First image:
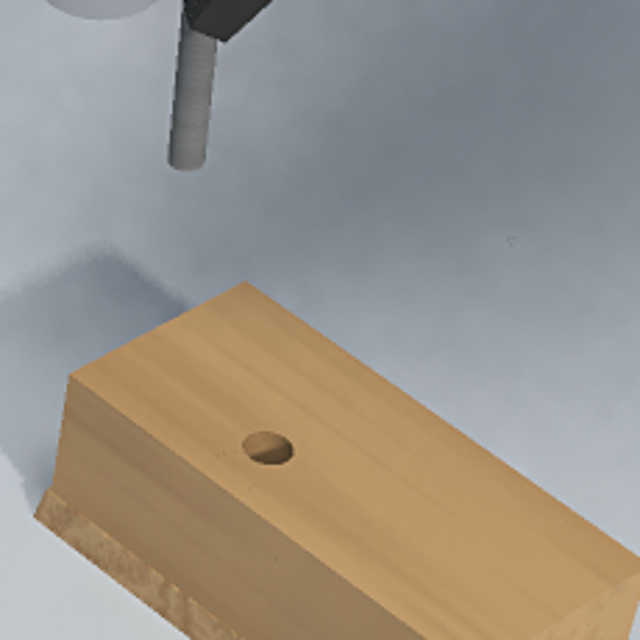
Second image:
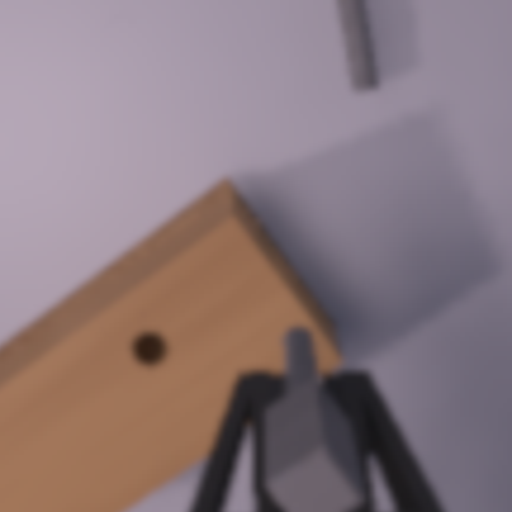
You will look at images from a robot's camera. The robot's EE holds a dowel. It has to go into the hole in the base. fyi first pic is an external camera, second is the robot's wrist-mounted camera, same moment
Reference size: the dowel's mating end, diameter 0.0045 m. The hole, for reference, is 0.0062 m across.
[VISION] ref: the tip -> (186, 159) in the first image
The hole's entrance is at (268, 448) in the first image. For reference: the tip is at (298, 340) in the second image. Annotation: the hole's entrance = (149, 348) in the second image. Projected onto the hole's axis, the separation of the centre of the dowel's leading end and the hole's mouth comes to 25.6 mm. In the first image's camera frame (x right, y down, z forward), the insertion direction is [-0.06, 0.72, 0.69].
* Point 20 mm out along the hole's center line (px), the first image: (294, 318)
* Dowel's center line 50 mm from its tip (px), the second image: (312, 462)
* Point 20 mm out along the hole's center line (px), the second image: (143, 392)
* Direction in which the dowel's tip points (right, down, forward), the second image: [0.03, -0.34, 0.94]
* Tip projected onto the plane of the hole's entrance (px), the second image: (288, 290)
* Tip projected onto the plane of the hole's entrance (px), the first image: (157, 327)
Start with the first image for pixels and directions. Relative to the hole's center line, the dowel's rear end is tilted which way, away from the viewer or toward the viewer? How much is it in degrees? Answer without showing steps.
Toward, 3°
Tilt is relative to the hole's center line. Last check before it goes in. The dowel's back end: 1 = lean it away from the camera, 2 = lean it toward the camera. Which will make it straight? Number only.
1
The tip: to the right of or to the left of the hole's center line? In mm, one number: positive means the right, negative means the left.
-15.9
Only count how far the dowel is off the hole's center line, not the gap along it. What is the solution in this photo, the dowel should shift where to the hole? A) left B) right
B
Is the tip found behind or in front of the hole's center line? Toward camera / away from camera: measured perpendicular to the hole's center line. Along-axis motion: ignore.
Behind
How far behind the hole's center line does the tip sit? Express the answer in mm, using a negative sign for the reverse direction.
19.6
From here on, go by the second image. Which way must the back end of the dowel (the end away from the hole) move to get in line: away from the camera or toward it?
Away from the camera
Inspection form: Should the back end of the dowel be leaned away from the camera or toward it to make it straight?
The back end should be leaned 4° away from the camera.
